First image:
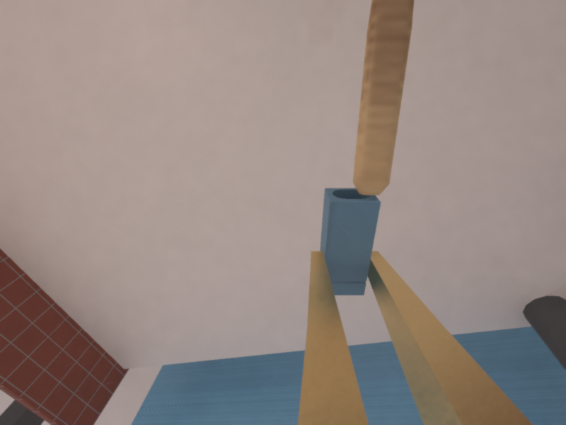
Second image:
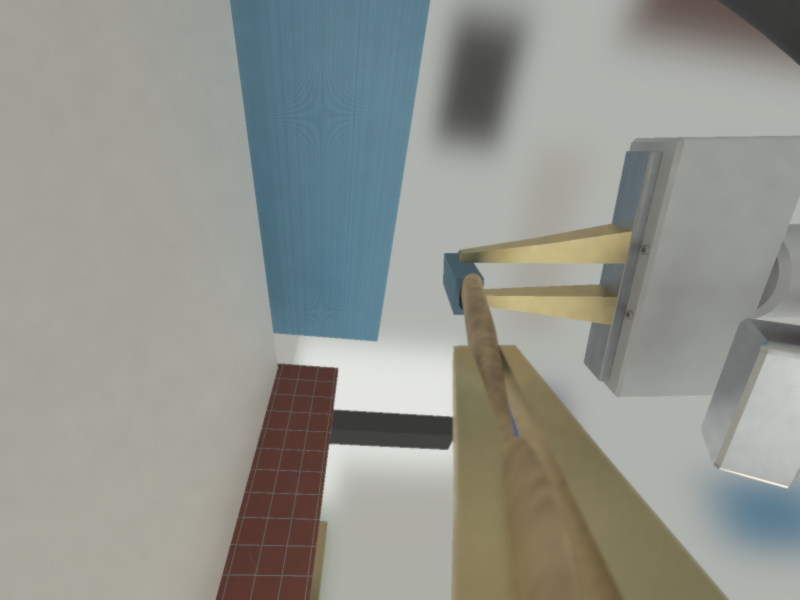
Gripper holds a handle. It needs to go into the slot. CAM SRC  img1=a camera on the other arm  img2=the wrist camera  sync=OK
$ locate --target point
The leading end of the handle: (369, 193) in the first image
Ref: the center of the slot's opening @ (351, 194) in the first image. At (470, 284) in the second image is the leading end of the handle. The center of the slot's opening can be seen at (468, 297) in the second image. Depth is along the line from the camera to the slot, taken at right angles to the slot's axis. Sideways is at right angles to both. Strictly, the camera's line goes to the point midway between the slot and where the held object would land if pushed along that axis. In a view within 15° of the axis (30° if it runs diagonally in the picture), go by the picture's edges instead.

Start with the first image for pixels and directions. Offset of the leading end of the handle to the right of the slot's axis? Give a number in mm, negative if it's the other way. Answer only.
+6

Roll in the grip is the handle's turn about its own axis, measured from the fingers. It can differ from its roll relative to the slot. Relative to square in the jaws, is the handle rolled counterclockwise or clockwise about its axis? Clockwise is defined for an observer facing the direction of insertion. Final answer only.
clockwise

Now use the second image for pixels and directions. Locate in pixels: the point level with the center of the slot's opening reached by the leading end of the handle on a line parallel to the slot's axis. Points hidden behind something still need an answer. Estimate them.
(470, 284)

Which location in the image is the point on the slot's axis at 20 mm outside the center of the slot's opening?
(477, 316)

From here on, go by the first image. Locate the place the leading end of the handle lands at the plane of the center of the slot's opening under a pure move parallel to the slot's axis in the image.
(369, 194)

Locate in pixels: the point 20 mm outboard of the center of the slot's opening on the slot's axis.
(358, 139)

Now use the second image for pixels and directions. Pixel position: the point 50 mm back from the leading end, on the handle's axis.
(481, 336)

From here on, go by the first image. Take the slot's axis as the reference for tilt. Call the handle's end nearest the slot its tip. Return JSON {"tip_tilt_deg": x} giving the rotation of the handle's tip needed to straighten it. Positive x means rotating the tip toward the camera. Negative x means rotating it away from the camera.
{"tip_tilt_deg": -6}

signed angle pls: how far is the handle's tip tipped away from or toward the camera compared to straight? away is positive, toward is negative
-6°

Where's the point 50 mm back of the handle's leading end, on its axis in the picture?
(388, 34)

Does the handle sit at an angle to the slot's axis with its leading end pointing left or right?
right

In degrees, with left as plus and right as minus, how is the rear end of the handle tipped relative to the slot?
+2°
